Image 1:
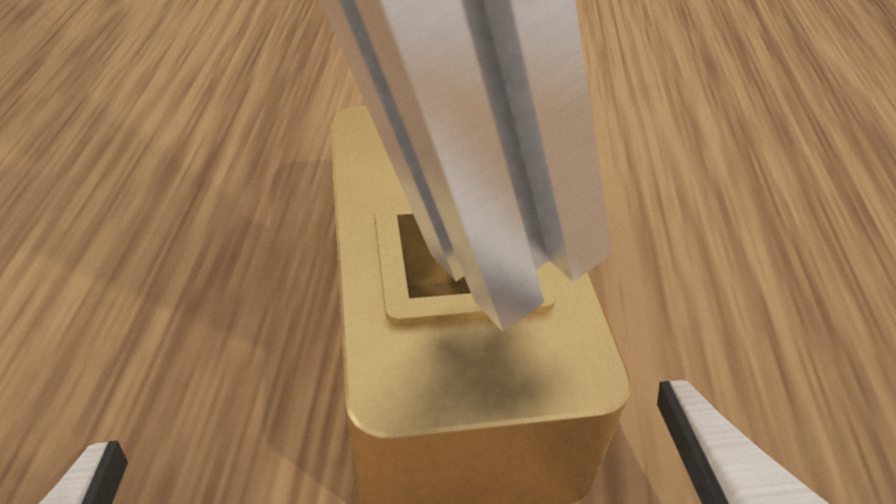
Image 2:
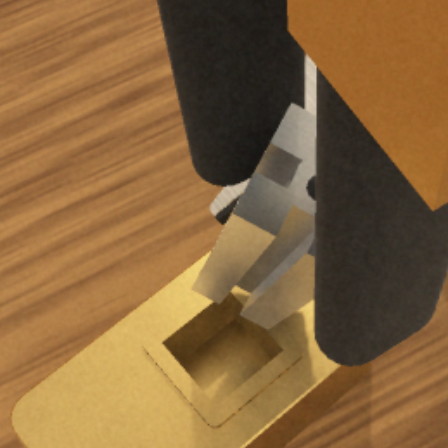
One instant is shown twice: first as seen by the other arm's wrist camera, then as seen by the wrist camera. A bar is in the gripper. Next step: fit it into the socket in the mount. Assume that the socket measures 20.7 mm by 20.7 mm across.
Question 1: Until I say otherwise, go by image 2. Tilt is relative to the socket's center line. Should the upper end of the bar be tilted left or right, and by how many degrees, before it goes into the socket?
Left, 8 degrees
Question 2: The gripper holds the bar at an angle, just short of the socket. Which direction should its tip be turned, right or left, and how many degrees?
Right, 8 degrees
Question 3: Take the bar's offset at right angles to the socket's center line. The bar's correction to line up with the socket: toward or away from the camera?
Toward
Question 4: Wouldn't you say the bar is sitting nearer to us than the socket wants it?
No
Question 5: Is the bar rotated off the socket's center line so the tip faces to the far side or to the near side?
Far side
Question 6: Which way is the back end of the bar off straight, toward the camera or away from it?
Toward the camera, by 16°.
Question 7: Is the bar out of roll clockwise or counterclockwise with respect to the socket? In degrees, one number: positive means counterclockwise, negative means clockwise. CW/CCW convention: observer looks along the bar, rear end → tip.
24
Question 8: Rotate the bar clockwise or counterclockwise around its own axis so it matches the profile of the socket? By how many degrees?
24 degrees clockwise
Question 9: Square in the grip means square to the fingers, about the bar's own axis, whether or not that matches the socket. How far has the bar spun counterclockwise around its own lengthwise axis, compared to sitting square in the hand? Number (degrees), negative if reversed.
32
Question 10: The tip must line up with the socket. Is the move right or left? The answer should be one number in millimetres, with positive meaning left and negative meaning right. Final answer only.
10
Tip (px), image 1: [518, 254]
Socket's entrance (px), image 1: [460, 250]
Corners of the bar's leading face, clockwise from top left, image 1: [431, 255], [531, 188], [612, 253], [503, 332]
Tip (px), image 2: [249, 271]
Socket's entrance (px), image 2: [222, 346]
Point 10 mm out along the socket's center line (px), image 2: [218, 332]
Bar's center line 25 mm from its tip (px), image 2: [265, 252]
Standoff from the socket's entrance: 13 mm
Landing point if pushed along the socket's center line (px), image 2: [252, 292]
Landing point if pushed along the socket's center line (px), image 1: [509, 308]
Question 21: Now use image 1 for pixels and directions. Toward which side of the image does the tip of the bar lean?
Right
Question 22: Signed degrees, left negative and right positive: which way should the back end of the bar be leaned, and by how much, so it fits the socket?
+17°
